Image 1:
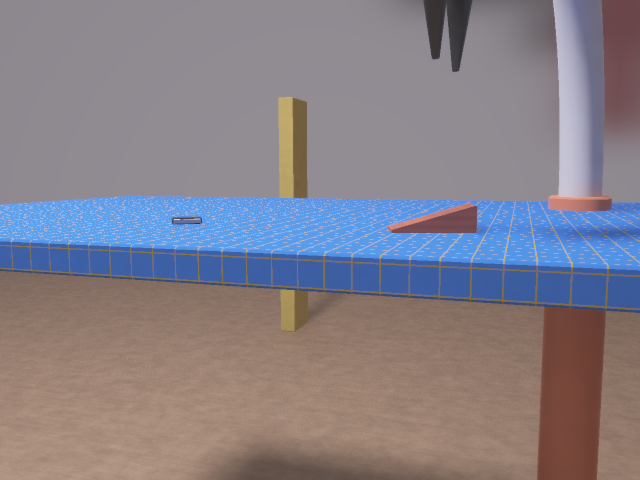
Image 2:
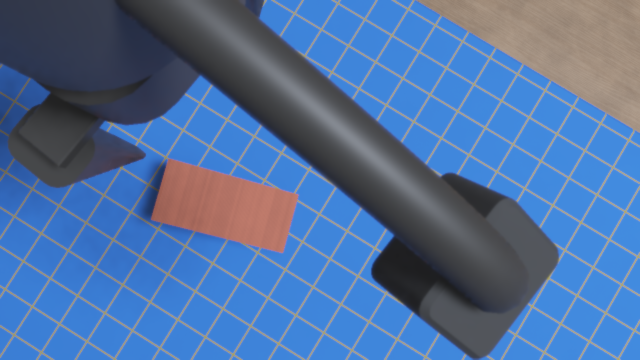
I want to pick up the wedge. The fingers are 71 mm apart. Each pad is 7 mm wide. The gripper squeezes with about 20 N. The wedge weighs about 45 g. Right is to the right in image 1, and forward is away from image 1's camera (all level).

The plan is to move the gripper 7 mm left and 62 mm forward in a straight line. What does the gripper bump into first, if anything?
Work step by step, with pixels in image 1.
Path of the gripper's tip: (446, 65) to (426, 76)
Height above the table: 155 mm to 155 mm
Nothing is in the way.
Answer: Nothing
